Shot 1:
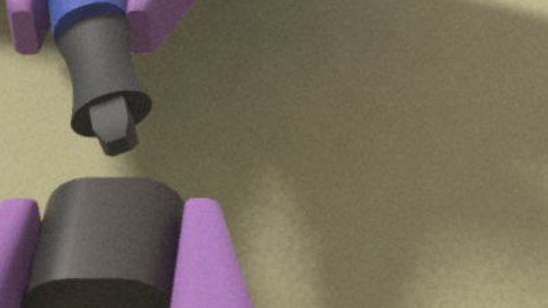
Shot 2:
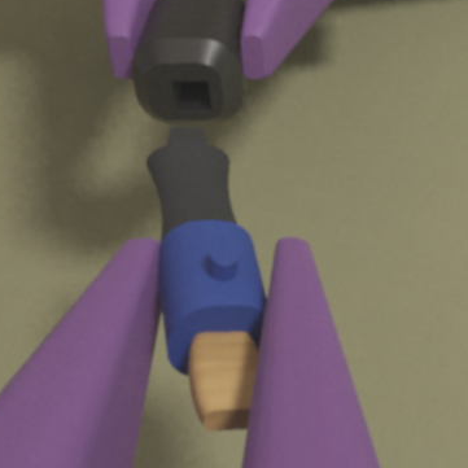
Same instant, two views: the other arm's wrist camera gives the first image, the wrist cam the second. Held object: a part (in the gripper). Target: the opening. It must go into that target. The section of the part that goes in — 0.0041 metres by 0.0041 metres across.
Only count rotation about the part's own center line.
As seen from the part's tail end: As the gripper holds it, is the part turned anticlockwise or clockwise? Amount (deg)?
Clockwise, 13°
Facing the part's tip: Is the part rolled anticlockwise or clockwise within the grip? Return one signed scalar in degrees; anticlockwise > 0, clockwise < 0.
13
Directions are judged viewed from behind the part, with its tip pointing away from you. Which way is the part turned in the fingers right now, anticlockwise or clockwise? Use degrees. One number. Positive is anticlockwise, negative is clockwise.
-13
